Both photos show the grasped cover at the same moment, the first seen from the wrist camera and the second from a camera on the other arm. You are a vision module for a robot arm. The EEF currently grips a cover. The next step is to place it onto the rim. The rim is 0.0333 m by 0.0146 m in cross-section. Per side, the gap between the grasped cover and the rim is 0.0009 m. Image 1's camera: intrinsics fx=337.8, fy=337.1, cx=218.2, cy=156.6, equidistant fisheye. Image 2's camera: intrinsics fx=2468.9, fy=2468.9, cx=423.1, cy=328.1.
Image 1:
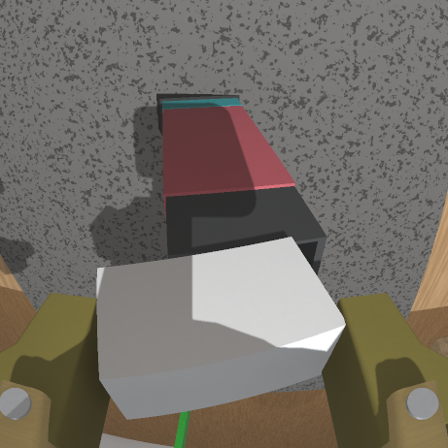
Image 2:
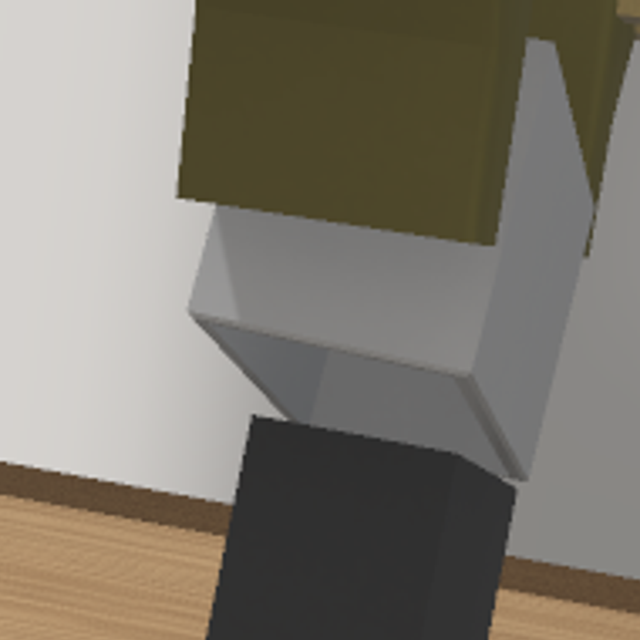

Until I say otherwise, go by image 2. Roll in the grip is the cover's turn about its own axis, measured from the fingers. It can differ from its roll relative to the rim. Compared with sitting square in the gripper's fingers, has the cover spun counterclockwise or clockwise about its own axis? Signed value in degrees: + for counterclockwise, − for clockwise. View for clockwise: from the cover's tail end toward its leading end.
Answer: 0
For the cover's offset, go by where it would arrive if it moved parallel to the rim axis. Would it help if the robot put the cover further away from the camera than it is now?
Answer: Yes
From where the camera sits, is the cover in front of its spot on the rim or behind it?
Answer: in front
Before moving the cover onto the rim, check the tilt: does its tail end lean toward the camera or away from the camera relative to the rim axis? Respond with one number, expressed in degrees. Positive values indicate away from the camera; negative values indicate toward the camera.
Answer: 6
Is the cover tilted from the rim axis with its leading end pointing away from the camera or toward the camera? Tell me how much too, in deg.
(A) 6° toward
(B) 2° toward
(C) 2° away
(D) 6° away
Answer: A
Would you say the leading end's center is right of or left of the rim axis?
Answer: left
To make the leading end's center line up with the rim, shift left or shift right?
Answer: right
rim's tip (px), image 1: [249, 272]
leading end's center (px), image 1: [199, 285]
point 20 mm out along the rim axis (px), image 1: [274, 350]
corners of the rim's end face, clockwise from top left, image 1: [167, 255], [327, 236], [315, 282], [173, 301]
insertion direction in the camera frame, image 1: [-0.15, -0.44, 0.89]
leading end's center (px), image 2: [372, 407]
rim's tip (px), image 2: [395, 454]
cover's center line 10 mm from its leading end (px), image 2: [407, 273]
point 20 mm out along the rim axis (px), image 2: [447, 196]
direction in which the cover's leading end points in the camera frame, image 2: [-0.24, 0.95, -0.20]
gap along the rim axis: 2 mm
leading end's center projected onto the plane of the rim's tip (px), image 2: [365, 440]
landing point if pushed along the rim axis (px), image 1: [198, 277]
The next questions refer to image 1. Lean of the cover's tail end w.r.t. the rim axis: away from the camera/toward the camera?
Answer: away
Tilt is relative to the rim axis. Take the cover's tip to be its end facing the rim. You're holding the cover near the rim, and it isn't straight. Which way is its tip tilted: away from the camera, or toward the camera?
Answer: toward
